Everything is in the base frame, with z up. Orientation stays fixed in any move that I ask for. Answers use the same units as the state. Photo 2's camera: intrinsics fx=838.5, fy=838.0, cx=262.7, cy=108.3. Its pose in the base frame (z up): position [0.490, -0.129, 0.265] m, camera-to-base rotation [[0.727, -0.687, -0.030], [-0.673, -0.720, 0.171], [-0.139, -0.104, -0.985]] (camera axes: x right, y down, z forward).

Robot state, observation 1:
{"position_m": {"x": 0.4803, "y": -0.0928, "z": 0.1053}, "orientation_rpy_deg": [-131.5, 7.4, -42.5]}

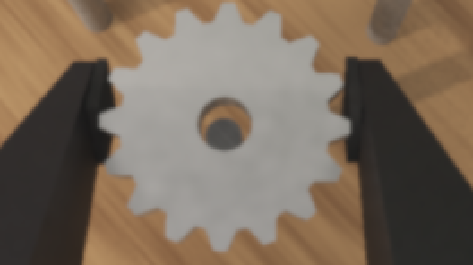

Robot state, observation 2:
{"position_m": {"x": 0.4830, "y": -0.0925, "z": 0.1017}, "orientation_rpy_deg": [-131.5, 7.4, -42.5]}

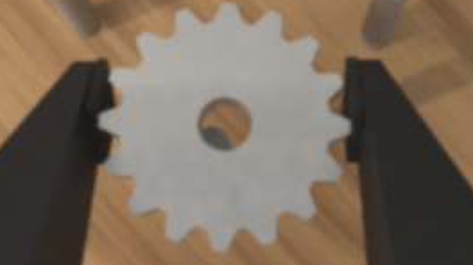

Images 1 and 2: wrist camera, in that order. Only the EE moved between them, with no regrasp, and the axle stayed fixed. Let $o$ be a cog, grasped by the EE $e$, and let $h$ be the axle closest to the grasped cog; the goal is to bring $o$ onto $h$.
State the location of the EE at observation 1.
{"x": 0.4803, "y": -0.0928, "z": 0.1053}
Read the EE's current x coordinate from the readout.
0.4830 m
